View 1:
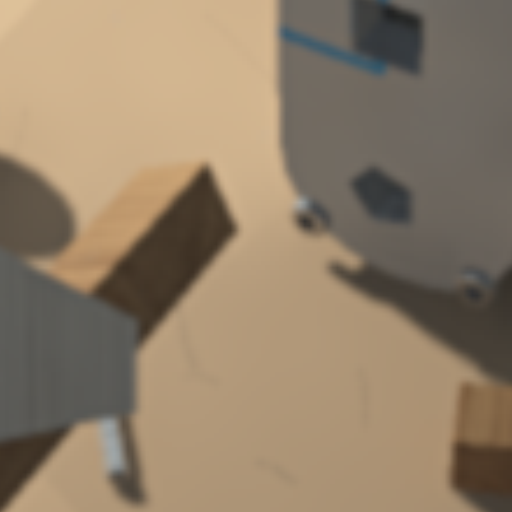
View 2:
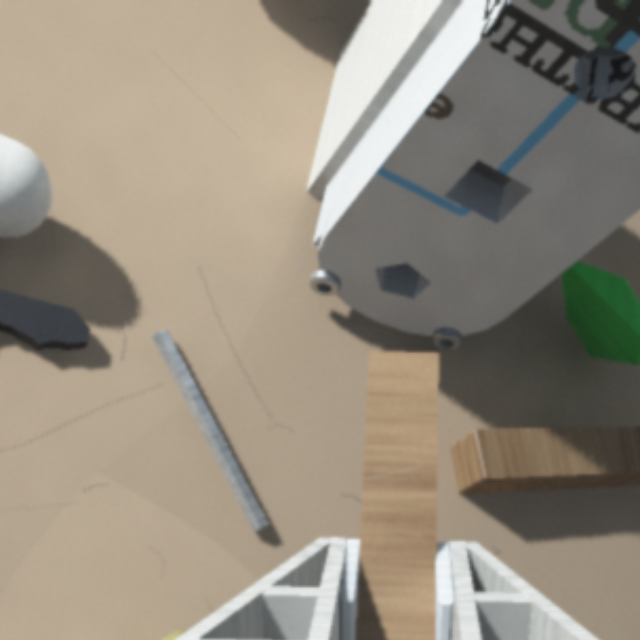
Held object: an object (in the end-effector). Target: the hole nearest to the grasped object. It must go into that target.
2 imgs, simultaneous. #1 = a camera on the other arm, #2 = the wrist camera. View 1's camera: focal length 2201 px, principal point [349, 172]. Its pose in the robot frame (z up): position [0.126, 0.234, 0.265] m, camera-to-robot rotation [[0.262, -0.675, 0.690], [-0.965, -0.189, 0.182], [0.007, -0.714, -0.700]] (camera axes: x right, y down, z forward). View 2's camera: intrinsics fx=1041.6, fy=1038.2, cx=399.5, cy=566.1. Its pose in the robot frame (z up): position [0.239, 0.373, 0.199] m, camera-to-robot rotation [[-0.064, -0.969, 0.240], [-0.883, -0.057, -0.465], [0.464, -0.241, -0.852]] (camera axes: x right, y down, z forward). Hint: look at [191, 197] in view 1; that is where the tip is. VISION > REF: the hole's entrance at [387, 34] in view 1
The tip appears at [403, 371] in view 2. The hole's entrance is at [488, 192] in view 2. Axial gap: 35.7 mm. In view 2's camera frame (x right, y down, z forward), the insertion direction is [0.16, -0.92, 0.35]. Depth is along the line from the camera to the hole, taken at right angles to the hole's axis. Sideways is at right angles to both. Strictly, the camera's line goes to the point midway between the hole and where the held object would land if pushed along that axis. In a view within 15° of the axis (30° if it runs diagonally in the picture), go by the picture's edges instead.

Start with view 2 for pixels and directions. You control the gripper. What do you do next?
Swing the object's tail end 7.6 degrees left and 5.3 degrees away from the camera, pivoting on its tip. Turn it 27.7 degrees clockwise, as seen from its tail end. Shift the object 8 mm right. Then push it straight in.
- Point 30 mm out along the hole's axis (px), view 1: [267, 172]
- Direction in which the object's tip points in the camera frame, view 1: [0.42, -0.53, 0.74]
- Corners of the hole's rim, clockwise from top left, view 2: [477, 159], [533, 189], [497, 223], [444, 196]
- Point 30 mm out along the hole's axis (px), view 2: [461, 349]
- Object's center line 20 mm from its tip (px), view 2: [399, 486]
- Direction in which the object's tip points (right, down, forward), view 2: [0.03, -0.90, 0.43]
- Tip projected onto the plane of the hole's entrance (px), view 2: [439, 183]
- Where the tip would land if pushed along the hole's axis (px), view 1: [337, 33]
